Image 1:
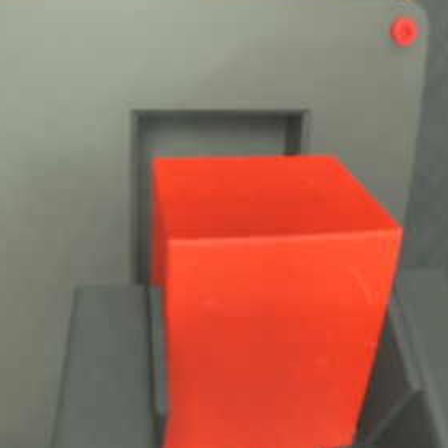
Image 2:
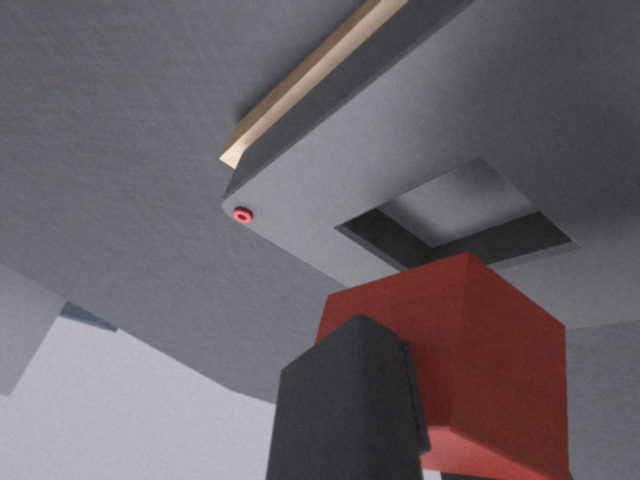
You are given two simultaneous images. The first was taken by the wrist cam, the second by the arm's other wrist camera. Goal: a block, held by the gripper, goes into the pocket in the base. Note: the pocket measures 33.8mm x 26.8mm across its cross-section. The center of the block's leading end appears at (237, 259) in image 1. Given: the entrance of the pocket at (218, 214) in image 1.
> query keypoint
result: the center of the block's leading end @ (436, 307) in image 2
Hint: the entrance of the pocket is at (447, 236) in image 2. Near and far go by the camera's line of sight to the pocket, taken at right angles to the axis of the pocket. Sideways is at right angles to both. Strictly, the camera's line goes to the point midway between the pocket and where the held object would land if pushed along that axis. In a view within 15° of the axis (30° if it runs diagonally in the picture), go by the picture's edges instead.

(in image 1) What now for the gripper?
It's lined up and straight, so slide it straight in.
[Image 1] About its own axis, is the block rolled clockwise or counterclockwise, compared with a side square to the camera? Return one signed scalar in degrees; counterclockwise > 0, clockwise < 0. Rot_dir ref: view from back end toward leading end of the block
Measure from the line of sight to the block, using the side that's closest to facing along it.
-22
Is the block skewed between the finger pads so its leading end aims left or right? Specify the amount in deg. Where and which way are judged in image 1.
0 deg
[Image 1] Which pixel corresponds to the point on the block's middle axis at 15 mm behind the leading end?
(259, 318)
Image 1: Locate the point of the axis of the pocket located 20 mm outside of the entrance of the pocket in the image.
(239, 277)
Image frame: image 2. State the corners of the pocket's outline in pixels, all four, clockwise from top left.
(340, 228), (479, 161), (573, 246), (426, 286)
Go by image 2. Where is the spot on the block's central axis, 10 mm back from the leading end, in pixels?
(429, 362)
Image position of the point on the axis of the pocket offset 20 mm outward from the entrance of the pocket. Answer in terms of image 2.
(435, 334)
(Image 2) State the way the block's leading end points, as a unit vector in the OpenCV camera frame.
[0.25, -0.82, 0.51]
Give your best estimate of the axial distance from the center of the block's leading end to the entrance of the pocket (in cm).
1.52
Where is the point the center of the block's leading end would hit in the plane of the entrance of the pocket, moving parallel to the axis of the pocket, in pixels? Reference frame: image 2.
(445, 235)
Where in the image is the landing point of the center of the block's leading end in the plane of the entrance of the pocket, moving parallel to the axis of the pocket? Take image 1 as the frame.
(221, 214)
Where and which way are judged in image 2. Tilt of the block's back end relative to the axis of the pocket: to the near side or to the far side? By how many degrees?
0 deg
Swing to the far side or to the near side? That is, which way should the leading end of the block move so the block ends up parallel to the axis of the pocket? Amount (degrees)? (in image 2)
0 deg
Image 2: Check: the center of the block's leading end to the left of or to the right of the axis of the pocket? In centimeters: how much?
0.03 cm left
